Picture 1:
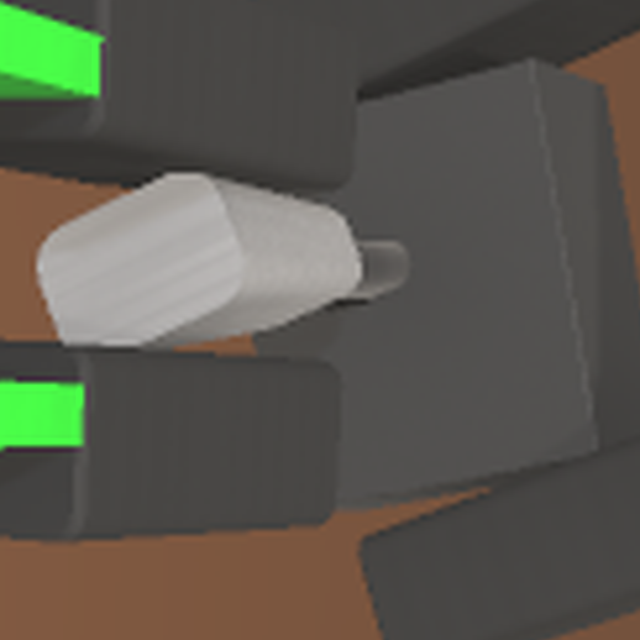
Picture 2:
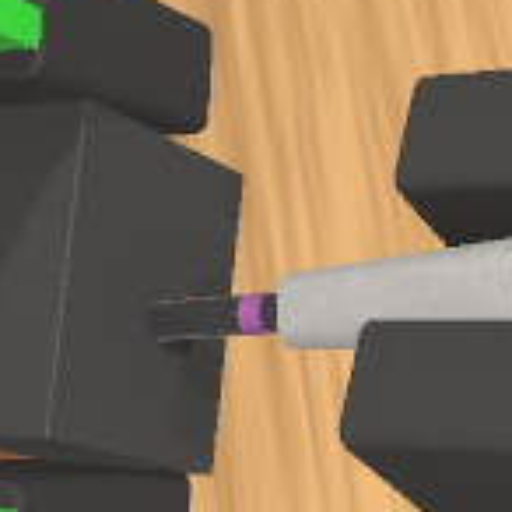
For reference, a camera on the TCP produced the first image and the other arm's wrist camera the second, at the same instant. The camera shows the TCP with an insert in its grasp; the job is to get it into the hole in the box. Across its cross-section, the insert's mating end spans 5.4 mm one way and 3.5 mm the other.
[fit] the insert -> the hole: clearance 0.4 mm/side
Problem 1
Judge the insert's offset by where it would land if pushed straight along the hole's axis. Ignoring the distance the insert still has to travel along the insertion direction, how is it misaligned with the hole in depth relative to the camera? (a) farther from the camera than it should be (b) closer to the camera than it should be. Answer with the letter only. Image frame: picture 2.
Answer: b
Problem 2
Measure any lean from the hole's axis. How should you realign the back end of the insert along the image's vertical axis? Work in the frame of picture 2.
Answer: Tilt it down
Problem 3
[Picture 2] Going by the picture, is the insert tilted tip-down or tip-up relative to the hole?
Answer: tip-down
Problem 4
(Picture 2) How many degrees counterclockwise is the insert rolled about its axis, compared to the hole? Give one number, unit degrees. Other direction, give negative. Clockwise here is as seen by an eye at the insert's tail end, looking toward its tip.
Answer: +11
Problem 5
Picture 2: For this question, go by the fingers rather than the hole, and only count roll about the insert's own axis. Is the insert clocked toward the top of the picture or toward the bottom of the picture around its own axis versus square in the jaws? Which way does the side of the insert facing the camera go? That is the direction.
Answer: down
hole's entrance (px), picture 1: (342, 277)
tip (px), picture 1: (378, 269)
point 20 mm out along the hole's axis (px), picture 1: (217, 259)
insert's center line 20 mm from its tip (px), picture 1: (260, 268)
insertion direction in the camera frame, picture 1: [0.43, 0.01, 0.90]
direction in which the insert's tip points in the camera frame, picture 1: [0.42, -0.05, 0.91]
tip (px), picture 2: (162, 320)
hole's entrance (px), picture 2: (179, 328)
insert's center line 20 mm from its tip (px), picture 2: (360, 307)
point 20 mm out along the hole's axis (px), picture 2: (373, 329)
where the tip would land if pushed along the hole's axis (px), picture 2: (160, 320)
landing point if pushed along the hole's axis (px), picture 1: (380, 270)
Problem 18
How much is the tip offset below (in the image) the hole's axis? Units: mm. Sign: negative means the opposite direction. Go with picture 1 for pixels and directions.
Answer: -0.9
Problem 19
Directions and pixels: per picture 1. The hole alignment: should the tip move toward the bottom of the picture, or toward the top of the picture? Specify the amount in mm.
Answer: down, 0.9 mm
